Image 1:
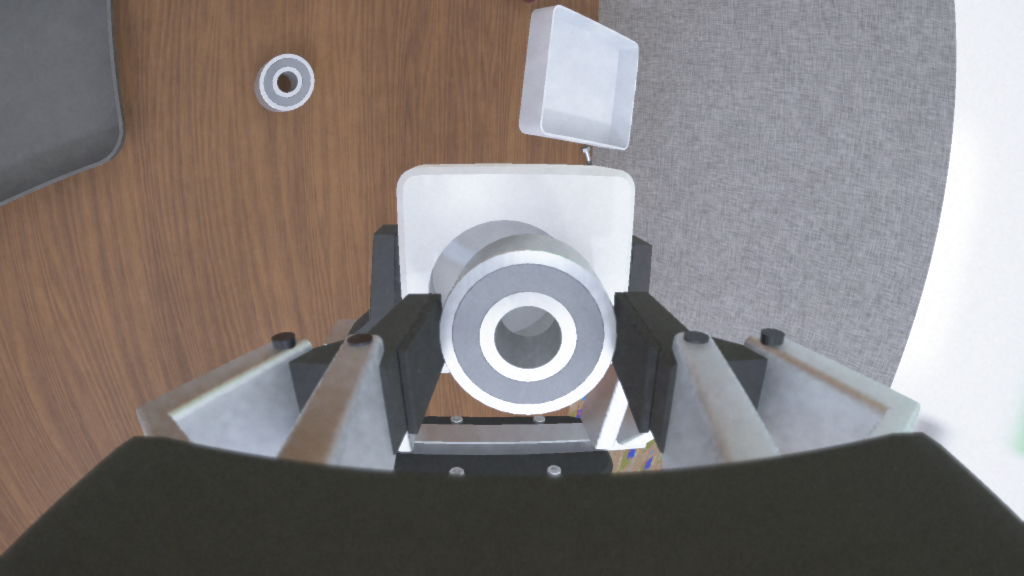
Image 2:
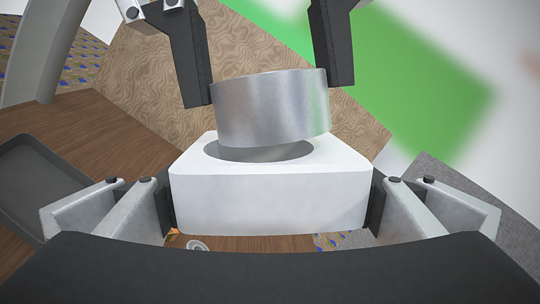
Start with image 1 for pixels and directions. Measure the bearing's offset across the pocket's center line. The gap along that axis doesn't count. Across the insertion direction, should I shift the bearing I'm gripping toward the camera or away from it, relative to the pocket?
I should shift it toward the camera.
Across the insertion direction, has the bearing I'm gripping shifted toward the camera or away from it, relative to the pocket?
It has shifted away from the camera.
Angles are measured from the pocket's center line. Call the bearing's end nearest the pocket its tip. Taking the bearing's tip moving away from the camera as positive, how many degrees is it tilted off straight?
4°
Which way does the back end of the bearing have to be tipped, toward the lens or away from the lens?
Away from the lens
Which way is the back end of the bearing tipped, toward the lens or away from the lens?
Toward the lens
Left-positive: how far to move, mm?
5 mm
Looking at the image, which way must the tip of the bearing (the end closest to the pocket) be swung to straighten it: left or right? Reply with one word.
left
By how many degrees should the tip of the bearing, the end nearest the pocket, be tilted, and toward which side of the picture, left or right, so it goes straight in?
7° to the left
